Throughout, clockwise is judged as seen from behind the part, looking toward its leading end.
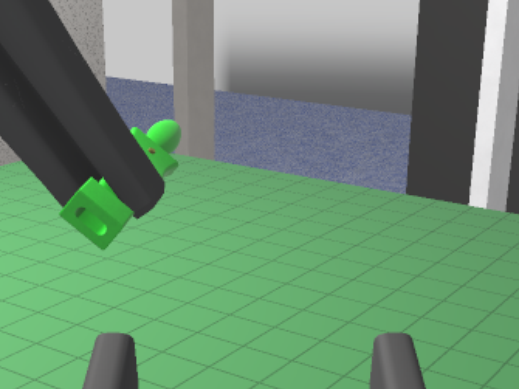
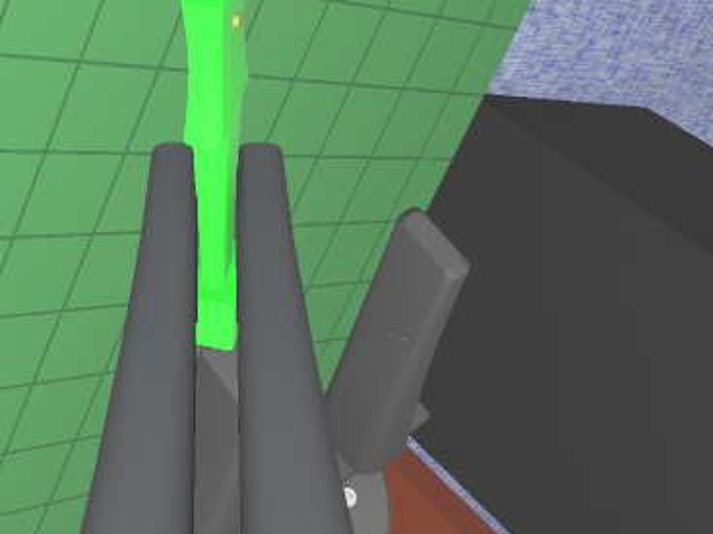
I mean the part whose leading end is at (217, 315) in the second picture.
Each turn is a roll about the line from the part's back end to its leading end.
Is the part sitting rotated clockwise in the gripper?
yes
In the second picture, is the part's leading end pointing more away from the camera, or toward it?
away
